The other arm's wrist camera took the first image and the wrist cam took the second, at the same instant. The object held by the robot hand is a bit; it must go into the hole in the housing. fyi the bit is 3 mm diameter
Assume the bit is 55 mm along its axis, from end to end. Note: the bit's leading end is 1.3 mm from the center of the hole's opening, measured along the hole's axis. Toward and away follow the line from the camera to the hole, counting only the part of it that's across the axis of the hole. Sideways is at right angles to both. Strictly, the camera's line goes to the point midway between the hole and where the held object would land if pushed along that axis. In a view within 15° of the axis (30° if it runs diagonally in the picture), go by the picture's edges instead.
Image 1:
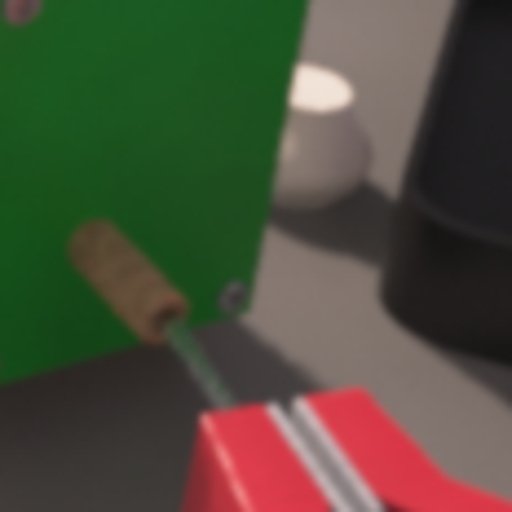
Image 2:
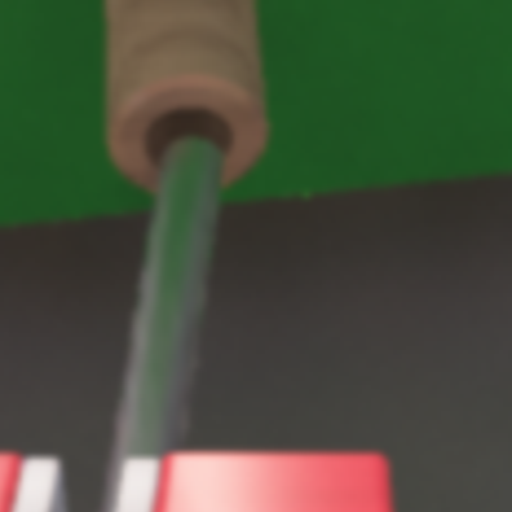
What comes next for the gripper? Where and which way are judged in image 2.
Tilt the bit's rear end 9° right, pivoting on its leading end. Then push it straight in.
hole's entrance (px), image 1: (165, 321)
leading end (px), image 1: (172, 326)
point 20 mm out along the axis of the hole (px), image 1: (252, 413)
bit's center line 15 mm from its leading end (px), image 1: (221, 400)
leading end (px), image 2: (193, 157)
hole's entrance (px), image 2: (188, 141)
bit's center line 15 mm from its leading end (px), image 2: (156, 393)
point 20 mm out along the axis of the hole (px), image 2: (207, 453)
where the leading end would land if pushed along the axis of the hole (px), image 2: (192, 139)
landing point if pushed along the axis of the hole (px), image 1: (166, 320)
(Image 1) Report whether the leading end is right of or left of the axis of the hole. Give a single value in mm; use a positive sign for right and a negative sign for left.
0.2
